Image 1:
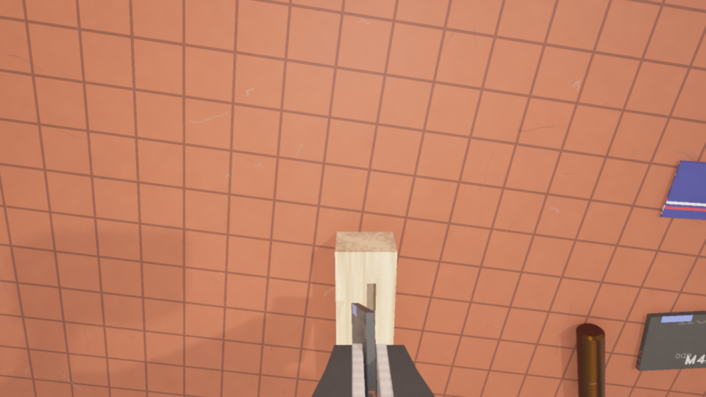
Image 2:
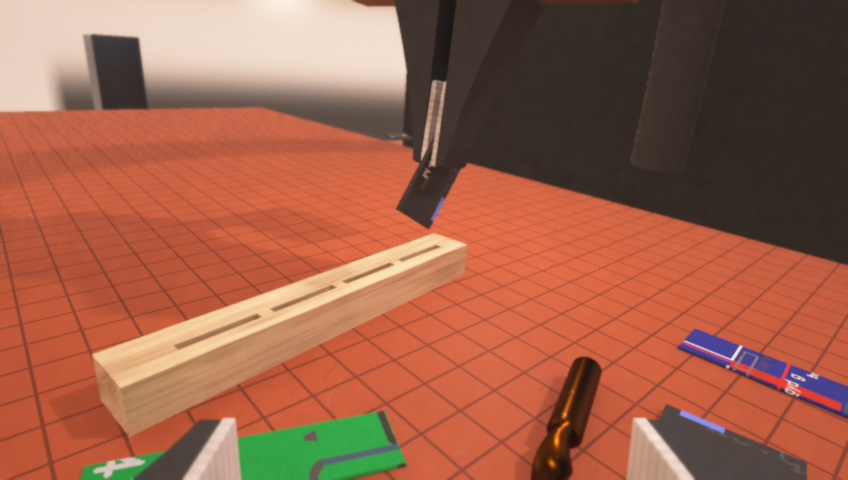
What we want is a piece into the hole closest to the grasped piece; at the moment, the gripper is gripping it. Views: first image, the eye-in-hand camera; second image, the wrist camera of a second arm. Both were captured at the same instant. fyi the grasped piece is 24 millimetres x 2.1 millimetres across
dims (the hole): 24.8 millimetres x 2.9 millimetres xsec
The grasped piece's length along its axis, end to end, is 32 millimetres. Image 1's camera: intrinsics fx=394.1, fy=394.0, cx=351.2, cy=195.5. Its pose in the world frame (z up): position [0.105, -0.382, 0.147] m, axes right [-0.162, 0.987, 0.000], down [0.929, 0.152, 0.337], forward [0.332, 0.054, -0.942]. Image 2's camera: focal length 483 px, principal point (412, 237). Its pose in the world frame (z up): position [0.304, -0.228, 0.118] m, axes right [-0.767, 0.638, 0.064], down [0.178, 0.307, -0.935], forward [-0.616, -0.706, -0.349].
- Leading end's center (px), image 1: (355, 346)
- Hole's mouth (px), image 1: (370, 317)
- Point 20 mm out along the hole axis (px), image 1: (374, 364)
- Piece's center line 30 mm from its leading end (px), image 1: (370, 370)
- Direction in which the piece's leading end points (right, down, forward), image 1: [-0.09, 0.20, 0.97]
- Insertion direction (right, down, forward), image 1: [0.00, -0.34, 0.94]
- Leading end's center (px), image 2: (413, 219)
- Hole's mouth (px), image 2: (420, 252)
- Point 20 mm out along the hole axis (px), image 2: (423, 206)
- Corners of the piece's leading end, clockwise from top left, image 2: (395, 209), (399, 210), (429, 229), (425, 227)
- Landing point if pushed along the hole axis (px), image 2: (411, 249)
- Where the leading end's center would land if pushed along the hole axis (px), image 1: (355, 317)

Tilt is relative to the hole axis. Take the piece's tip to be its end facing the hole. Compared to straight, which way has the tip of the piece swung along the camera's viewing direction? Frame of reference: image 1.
Away from the camera

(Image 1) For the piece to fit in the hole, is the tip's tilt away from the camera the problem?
Yes

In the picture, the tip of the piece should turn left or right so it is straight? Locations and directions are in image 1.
right

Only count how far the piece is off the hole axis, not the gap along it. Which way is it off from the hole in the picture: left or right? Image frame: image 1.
Left

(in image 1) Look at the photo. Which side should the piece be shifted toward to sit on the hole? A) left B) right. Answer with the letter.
B

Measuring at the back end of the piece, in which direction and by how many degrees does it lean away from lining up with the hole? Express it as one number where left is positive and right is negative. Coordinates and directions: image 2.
-24°

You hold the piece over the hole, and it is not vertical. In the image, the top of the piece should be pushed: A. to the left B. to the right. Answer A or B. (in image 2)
A
